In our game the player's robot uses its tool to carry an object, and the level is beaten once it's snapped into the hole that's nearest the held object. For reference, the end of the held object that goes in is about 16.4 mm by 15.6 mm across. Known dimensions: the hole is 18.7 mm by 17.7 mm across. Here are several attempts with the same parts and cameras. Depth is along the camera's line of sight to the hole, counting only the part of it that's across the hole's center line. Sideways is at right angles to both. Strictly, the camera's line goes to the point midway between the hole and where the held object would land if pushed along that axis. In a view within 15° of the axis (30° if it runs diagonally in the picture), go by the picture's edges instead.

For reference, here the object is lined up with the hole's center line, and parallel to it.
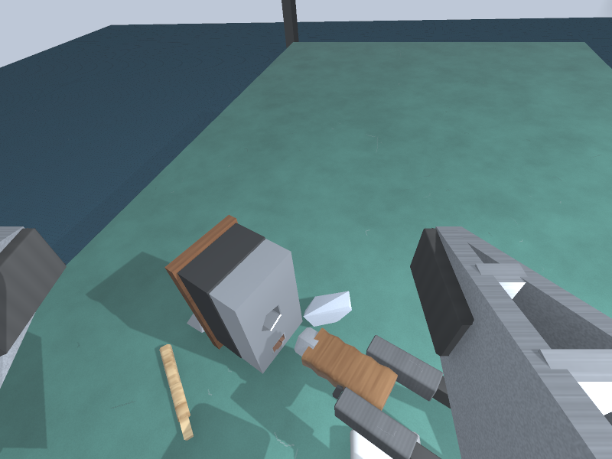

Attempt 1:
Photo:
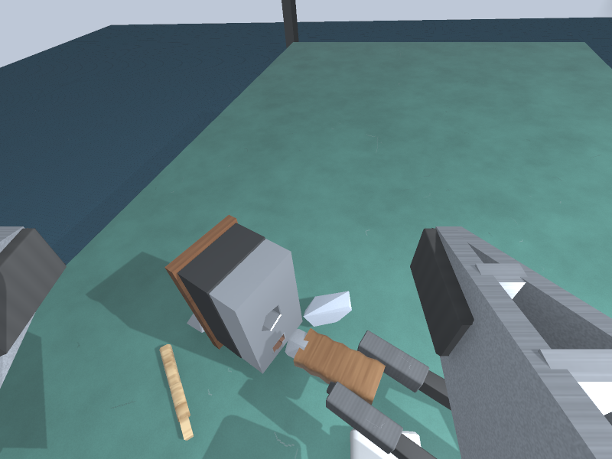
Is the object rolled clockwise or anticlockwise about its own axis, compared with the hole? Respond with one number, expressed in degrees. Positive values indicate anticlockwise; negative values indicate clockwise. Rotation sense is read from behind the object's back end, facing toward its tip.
2

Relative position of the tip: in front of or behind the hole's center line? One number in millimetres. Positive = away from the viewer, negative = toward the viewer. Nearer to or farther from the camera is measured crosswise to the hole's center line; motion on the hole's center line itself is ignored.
5

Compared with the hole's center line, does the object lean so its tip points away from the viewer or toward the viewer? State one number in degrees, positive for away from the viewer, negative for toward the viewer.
-4

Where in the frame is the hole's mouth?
(271, 319)

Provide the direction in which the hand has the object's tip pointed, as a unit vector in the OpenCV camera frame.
[-0.88, -0.32, 0.35]

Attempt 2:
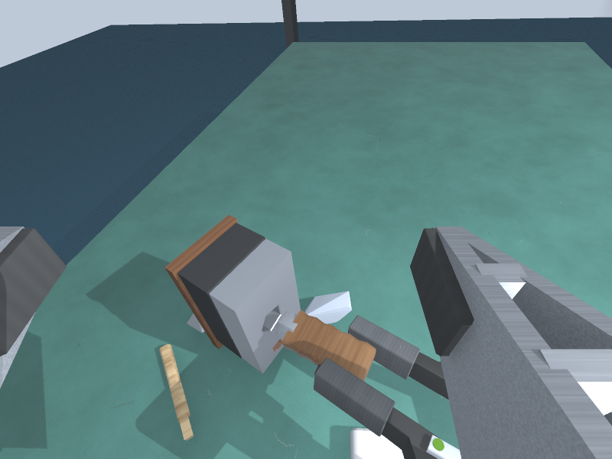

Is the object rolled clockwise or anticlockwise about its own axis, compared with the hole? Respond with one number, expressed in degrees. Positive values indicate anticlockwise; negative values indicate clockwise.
8

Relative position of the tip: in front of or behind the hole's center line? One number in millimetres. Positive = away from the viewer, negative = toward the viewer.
-5

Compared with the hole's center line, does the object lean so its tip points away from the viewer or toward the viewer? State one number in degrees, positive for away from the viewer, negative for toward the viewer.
-1

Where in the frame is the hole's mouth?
(271, 319)

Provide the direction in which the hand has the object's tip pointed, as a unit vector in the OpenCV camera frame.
[-0.86, -0.32, 0.41]

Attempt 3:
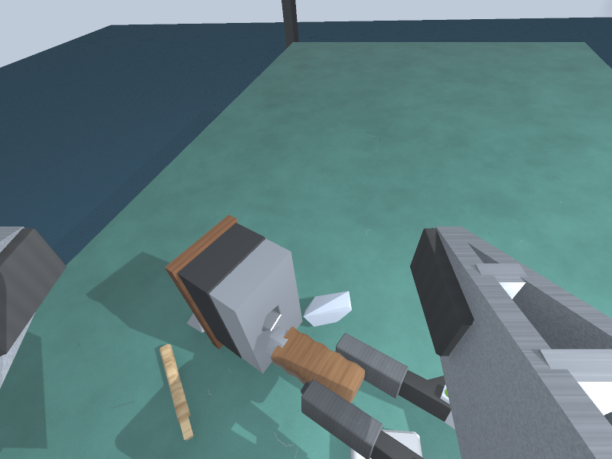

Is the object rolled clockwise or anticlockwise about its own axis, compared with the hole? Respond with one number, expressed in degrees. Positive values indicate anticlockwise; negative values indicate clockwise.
1

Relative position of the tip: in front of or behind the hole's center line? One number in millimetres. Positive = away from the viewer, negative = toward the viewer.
-3

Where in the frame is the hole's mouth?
(271, 319)

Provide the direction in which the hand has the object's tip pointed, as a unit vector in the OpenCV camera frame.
[-0.83, -0.33, 0.45]

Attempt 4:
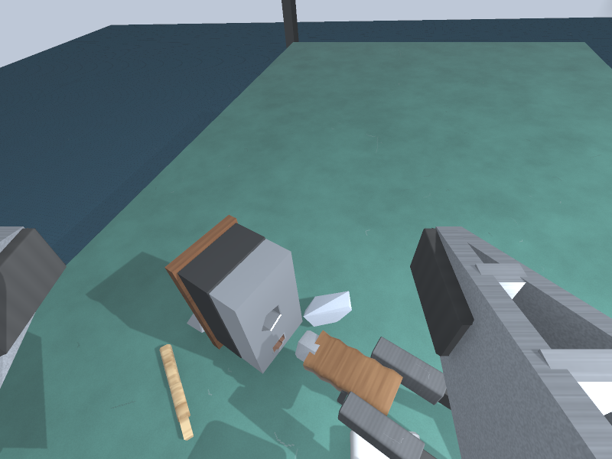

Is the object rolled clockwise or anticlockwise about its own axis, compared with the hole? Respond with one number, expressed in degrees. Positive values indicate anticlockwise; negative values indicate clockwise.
7

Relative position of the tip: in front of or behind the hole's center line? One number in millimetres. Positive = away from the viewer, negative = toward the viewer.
-5

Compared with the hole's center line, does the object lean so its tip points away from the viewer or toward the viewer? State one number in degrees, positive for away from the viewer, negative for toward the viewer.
-2

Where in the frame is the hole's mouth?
(271, 319)

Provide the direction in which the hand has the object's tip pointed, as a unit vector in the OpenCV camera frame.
[-0.84, -0.36, 0.41]

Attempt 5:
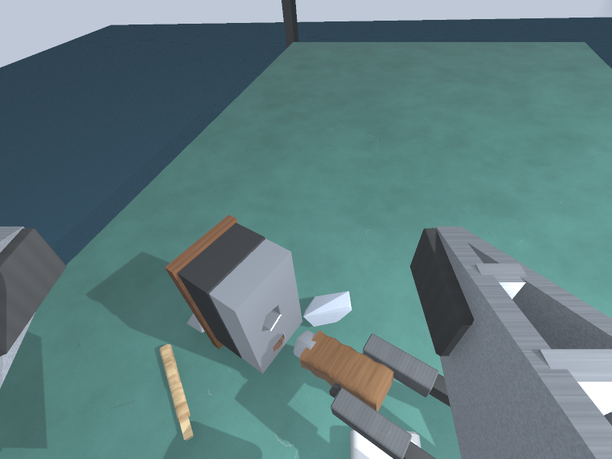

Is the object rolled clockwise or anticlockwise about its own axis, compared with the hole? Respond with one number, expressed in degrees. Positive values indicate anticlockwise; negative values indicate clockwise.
-4

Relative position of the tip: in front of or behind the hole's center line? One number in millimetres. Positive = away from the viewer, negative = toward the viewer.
7

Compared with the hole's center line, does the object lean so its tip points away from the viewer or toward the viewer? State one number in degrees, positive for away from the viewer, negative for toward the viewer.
7

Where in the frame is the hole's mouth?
(271, 319)

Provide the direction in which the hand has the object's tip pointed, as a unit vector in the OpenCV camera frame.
[-0.80, -0.27, 0.54]

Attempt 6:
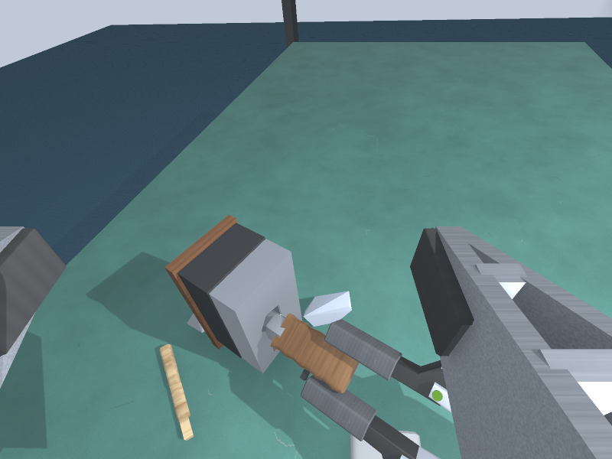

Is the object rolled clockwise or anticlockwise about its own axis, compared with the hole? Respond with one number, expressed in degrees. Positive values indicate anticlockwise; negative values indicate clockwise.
24

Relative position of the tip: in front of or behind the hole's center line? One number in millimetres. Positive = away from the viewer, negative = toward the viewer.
-1

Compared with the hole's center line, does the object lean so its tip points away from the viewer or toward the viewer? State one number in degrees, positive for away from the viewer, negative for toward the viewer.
0

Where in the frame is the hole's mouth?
(271, 319)

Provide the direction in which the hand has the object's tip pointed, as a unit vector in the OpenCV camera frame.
[-0.82, -0.37, 0.44]

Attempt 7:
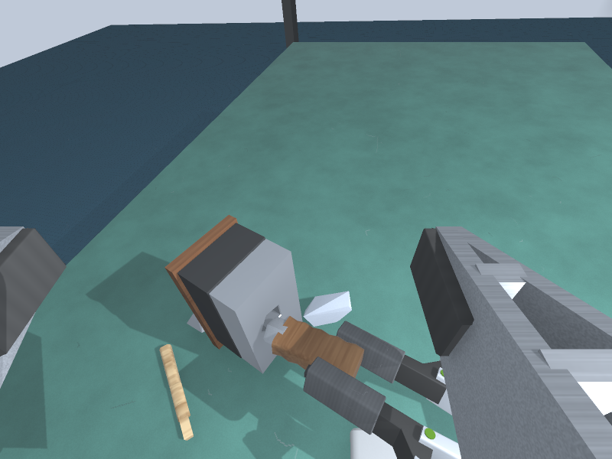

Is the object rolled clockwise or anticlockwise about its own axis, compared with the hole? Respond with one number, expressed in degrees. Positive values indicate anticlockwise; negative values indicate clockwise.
-10

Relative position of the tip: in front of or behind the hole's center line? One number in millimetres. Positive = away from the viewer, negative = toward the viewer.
-4

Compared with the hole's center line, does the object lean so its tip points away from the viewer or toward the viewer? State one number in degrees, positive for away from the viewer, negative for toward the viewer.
-2

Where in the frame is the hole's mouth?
(271, 319)

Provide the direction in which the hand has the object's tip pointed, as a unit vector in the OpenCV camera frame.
[-0.89, -0.27, 0.37]
